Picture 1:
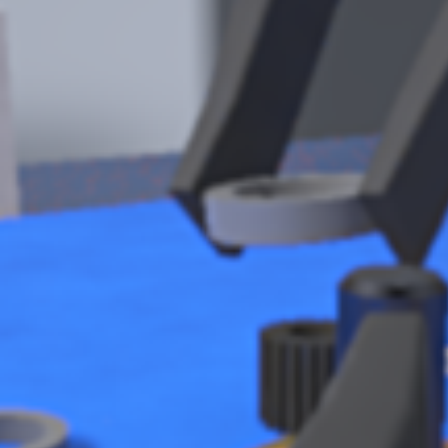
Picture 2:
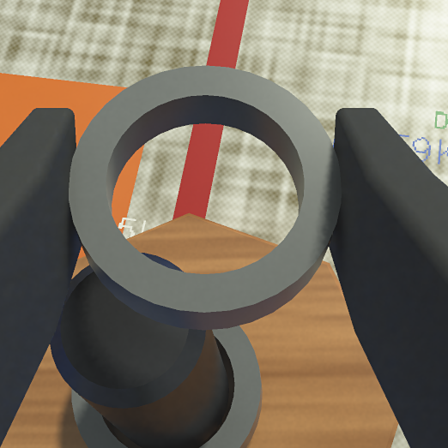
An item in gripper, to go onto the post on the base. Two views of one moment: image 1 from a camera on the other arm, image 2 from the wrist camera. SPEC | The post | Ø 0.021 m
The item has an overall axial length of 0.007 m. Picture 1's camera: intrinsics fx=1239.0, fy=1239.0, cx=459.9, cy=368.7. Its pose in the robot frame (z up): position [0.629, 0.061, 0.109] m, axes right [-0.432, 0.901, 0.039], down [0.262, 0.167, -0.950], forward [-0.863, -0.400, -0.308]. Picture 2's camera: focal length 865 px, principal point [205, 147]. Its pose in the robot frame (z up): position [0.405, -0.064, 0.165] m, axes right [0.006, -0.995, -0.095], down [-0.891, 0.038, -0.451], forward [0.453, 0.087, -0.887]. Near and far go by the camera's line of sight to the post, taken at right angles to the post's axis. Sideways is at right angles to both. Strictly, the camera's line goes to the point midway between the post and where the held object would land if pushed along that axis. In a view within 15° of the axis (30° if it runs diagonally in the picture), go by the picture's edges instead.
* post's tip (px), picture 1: [394, 273]
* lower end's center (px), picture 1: [304, 228]
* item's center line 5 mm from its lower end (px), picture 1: [301, 200]
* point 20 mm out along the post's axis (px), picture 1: [397, 163]
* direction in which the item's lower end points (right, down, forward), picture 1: [0.05, 0.96, 0.28]
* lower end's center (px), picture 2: [205, 204]
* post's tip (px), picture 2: [124, 322]
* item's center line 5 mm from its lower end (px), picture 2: [205, 187]
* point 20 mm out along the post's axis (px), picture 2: [92, 273]
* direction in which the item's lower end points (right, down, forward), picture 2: [0.00, 0.47, 0.88]
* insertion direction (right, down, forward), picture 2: [0.10, 0.45, 0.89]
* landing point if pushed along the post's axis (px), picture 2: [211, 230]
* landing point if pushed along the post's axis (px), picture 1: [304, 278]
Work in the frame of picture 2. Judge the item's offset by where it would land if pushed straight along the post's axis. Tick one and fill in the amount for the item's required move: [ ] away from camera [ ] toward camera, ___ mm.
Toward camera, 7 mm
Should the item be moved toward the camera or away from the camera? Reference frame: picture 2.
toward the camera
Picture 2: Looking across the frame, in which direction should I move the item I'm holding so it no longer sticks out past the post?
To the left.
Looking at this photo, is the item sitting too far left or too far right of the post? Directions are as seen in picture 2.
It's sitting too far right.
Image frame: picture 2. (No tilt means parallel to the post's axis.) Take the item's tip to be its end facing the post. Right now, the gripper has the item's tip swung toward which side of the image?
Left
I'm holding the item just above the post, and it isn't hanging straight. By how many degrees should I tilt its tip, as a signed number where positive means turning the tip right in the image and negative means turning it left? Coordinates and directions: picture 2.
5.4°
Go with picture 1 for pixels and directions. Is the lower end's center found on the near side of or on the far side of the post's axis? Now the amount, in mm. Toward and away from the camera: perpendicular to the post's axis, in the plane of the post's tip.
5 mm to the near side
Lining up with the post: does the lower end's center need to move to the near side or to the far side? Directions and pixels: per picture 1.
far side
